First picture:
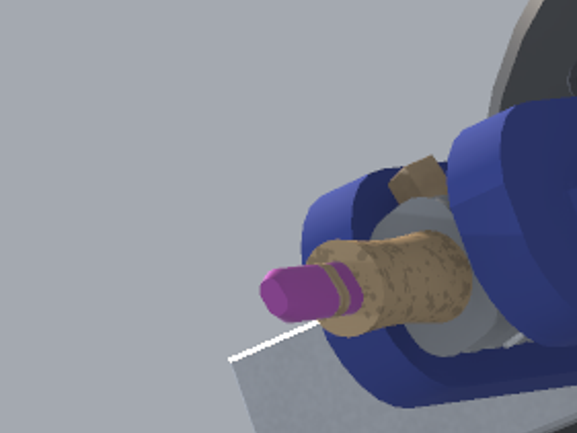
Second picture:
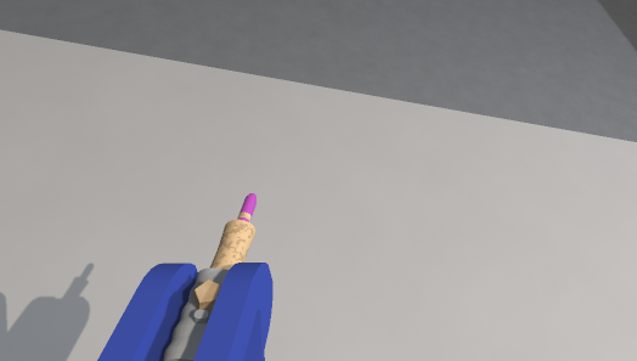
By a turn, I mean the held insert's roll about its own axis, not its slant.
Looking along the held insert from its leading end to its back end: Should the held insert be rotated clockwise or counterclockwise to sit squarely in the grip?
Clockwise
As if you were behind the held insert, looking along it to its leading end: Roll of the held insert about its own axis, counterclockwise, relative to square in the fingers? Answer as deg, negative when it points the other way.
-13
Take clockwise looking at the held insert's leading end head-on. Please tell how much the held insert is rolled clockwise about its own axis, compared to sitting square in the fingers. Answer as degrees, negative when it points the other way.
-13
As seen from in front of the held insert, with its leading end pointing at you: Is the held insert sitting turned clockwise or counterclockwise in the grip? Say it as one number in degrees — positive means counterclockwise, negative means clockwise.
13
